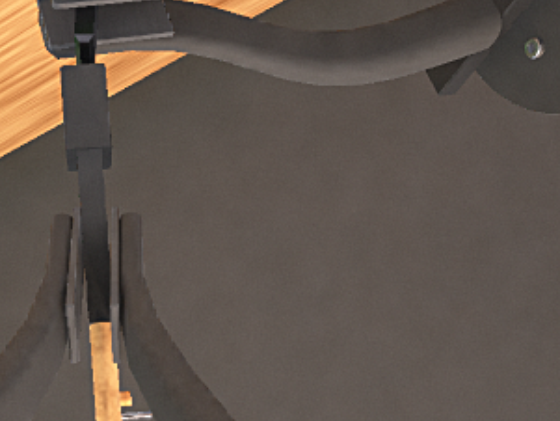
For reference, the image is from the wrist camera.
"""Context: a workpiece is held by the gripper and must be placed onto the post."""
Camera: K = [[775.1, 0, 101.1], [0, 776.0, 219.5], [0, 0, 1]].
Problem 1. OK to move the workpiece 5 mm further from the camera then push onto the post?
No. That move goes the wrong way. Tilt the workpiece's tail end 7° to the left and 13° nearer to the camera, pivoting on its leading end. Shift the workpiece 5 mm nearer to the camera. Then guide it straight on.

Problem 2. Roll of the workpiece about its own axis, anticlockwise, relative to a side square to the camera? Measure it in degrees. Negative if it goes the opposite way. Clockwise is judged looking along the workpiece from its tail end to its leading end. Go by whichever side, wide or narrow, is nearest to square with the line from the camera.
-1
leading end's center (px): (83, 79)
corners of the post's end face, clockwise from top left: (79, 41), (88, 41), (90, 68), (81, 67)
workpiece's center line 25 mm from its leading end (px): (92, 202)
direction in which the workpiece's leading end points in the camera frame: [-0.08, -0.97, 0.22]
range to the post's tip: 15.2 cm
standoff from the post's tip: 2 mm
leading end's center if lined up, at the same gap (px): (84, 64)
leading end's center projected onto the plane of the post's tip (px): (83, 70)
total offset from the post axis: 5 mm
